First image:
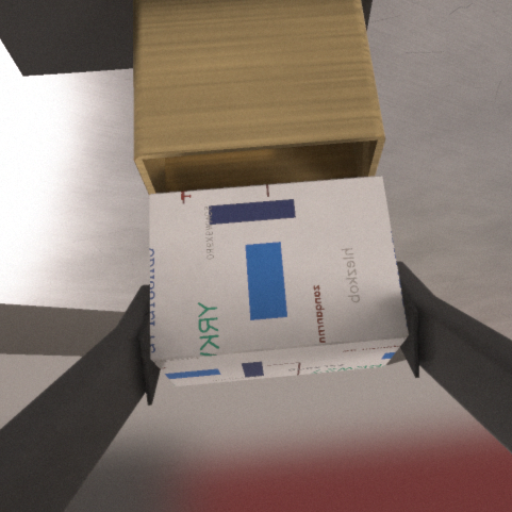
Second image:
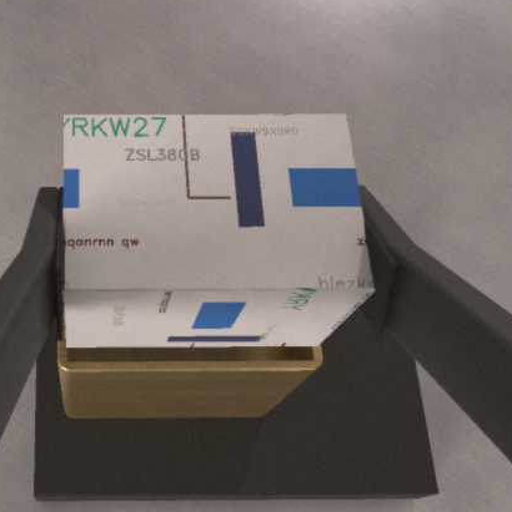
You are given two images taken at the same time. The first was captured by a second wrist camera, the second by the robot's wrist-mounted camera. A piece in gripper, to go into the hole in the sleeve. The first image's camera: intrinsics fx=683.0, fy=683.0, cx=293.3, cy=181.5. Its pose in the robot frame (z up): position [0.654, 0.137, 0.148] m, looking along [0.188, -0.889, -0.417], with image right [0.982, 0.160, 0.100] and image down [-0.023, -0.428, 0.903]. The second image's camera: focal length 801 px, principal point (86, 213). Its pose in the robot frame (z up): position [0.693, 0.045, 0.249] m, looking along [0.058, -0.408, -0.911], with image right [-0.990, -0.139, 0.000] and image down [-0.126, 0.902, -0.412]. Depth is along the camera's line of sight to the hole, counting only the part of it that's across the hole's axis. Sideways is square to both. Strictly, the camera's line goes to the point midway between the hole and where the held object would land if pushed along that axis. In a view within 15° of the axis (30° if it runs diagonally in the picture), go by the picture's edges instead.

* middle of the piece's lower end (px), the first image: (268, 213)
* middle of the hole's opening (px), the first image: (263, 182)
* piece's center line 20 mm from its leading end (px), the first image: (274, 290)
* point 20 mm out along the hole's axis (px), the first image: (269, 257)
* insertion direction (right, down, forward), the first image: [-0.10, -0.90, 0.42]
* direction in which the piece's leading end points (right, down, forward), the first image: [-0.09, -0.90, 0.42]
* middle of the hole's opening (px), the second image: (185, 283)
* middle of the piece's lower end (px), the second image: (187, 269)
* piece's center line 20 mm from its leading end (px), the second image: (199, 234)
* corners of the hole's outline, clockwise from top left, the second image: (67, 211), (295, 210), (314, 360), (66, 362)
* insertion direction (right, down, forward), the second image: [0.00, 0.41, 0.91]
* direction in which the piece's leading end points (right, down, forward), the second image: [-0.01, 0.41, 0.91]
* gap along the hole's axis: 8 mm
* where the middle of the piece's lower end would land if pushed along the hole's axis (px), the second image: (182, 282)
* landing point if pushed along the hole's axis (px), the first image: (265, 182)
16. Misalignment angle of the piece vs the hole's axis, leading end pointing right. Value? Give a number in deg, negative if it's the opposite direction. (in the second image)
0
